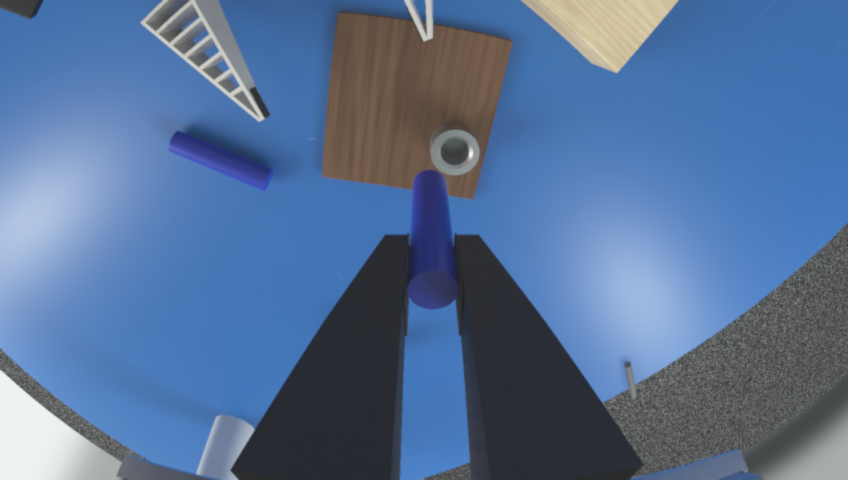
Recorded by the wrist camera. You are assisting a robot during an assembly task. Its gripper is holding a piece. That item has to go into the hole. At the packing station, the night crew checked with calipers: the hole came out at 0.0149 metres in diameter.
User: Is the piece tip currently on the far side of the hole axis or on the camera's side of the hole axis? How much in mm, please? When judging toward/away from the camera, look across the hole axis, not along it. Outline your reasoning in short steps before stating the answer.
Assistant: Leading end at [429, 184], hole at [455, 152]
Gap along the axis ≈ 40.2 mm
Pushed straight in, it lands at [428, 151]
Its miss has a component of 4.3 px towards the camera
Scale that way ≈ 1.84 px/mm
Offset = 4.3 / 1.84 = 2.3 mm
Answer: 2.3 mm to the camera's side
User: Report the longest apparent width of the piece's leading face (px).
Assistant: 33
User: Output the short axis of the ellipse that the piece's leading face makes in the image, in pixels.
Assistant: 30
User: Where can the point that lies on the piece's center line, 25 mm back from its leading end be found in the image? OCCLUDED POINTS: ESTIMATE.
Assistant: [430, 214]
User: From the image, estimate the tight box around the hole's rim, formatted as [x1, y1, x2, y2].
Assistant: [440, 139, 469, 166]
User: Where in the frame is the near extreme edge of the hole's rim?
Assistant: [453, 139]
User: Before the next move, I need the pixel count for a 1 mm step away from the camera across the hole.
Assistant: 1.8
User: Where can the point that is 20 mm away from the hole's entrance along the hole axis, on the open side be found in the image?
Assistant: [458, 167]
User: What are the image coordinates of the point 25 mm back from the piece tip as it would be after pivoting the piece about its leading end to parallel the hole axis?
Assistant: [430, 214]
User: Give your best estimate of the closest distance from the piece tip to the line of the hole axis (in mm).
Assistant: 13.5
